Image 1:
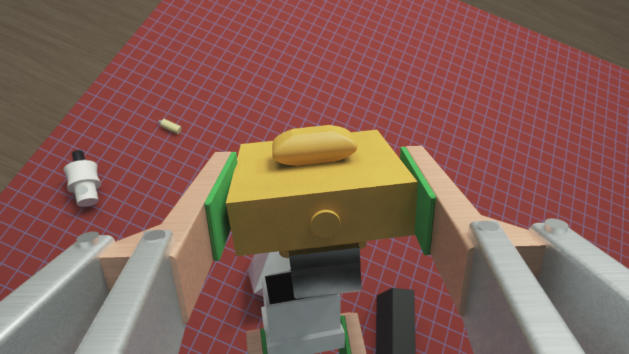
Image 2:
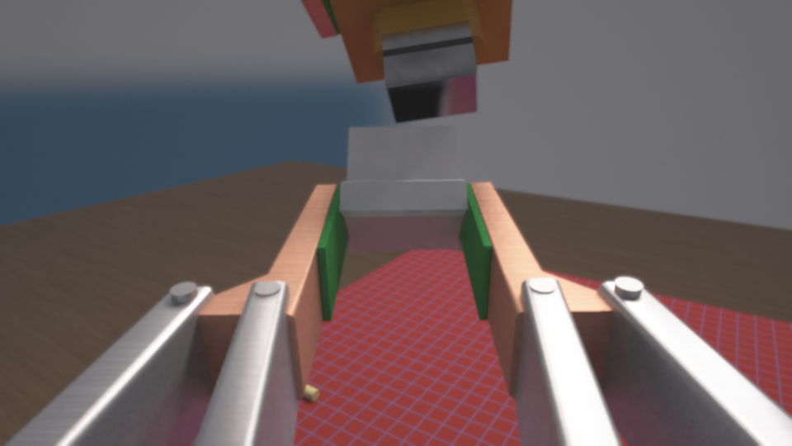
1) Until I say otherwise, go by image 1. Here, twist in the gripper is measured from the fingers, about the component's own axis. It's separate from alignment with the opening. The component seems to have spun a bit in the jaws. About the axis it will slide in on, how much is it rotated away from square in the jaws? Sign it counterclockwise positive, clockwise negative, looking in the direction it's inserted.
5°
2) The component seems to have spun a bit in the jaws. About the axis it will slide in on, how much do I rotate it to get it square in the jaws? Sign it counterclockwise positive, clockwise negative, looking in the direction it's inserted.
-5°
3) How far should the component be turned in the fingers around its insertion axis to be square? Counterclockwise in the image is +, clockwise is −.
-5°
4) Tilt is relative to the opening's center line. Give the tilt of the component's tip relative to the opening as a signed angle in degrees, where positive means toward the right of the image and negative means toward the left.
+3°
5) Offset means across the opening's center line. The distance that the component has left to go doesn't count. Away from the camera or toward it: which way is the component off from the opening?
toward
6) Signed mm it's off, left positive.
-12 mm
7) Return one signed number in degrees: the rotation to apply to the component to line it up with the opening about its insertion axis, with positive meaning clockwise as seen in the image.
-8
